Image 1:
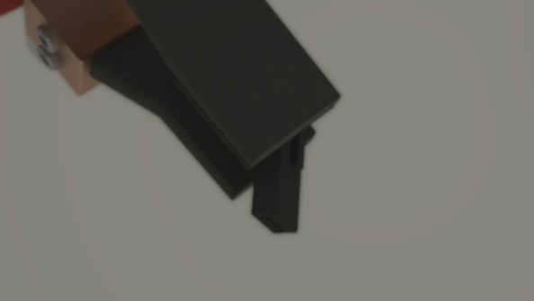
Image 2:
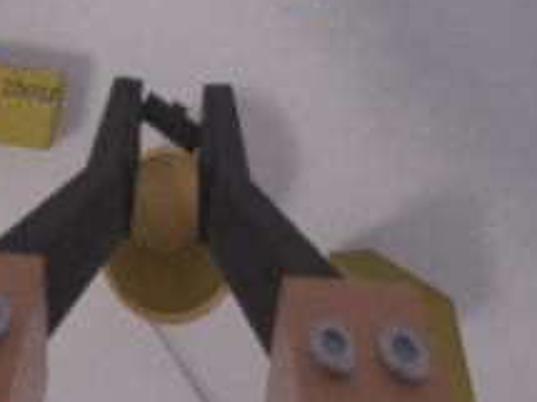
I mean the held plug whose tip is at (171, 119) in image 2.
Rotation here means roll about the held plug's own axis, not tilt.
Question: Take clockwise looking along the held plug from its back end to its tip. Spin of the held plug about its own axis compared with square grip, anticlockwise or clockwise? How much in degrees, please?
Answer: Clockwise, 29°
